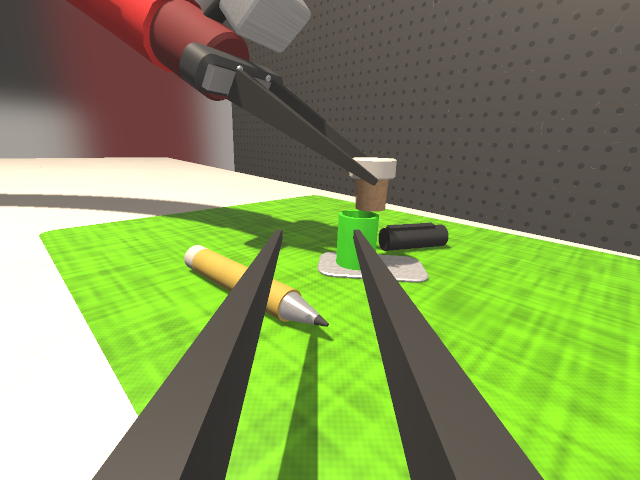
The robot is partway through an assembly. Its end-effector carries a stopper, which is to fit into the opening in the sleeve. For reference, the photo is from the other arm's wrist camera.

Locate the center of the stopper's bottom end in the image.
[370, 208]

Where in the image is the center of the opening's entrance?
[358, 214]

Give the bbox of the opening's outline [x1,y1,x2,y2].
[342, 210, 375, 218]

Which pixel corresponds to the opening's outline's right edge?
[375, 215]

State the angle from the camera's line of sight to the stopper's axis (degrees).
79

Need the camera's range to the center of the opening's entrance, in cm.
21.8 cm

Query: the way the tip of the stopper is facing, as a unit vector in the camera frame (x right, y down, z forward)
[-0.01, 0.96, 0.29]

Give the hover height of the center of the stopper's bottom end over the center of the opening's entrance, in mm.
3

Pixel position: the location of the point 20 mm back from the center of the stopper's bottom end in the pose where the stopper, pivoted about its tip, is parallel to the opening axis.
[372, 179]

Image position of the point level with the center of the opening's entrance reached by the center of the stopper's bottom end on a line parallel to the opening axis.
[369, 212]

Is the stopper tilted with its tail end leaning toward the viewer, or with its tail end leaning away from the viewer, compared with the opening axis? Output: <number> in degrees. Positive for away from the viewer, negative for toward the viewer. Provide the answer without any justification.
0

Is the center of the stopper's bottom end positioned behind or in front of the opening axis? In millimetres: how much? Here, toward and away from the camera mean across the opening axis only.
Can't tell exactly from this view: somewhere between 3 mm behind and 16 mm behind. A closer look or another angle would help.
